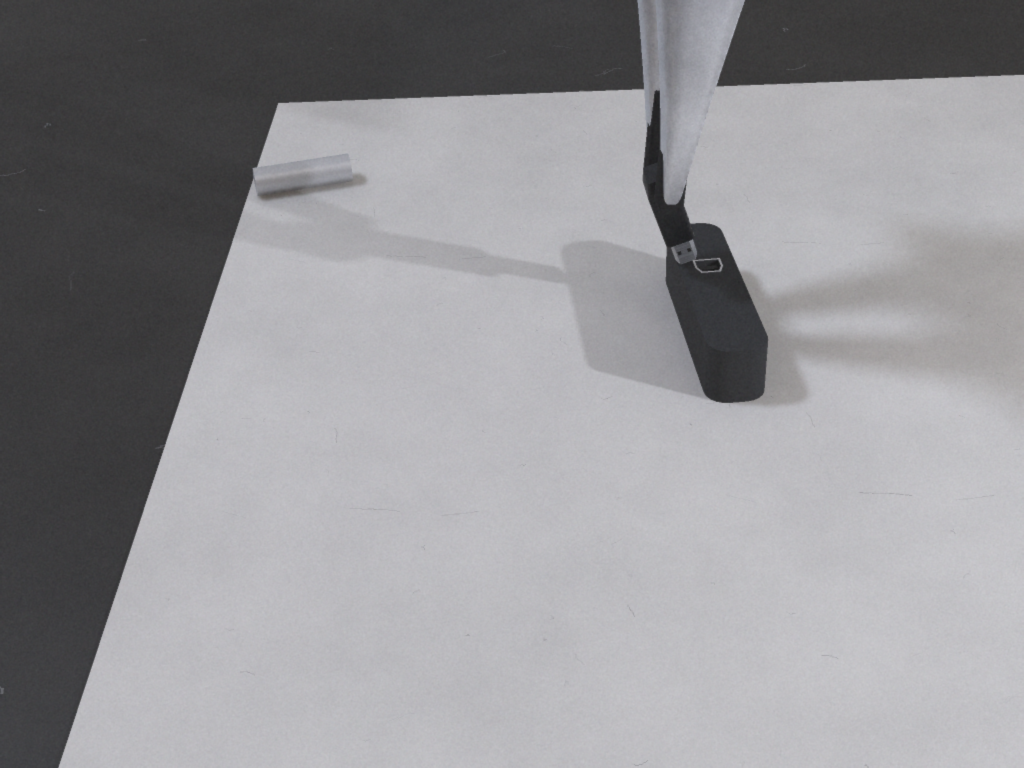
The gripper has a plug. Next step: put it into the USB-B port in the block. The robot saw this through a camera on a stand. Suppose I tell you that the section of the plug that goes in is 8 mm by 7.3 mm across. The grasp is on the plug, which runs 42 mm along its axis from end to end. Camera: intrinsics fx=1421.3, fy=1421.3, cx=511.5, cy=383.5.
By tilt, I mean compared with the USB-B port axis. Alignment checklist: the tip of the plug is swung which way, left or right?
right
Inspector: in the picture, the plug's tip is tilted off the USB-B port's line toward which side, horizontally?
Right
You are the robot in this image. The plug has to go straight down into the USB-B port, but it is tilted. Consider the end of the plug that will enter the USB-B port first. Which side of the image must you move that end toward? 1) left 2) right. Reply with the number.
1
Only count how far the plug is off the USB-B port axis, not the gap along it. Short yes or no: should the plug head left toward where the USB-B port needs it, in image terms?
No
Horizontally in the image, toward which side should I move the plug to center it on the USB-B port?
The right.
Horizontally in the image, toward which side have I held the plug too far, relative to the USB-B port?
The left.
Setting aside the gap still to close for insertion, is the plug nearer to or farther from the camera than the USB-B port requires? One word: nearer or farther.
farther
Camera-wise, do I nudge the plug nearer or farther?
nearer
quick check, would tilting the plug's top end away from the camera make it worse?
no
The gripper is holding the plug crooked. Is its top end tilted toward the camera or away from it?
toward
